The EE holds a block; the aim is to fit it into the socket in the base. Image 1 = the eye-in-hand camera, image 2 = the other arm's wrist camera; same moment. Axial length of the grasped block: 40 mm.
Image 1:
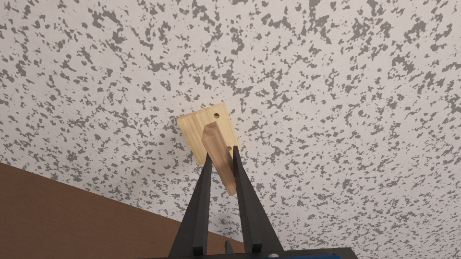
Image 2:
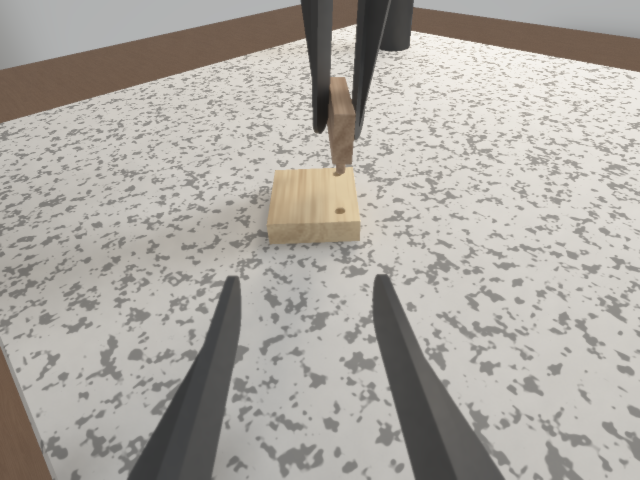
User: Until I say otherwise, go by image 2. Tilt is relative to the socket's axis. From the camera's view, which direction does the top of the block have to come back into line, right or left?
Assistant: Left

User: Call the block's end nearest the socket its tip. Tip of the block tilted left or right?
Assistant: Left

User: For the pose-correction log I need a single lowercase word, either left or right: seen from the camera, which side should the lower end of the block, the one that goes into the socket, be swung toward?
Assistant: right

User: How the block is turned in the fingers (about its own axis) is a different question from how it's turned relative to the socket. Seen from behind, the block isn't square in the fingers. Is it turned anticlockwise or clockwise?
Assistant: anticlockwise

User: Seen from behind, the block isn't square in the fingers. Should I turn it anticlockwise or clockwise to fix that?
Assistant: clockwise

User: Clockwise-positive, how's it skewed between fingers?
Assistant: -21.6°
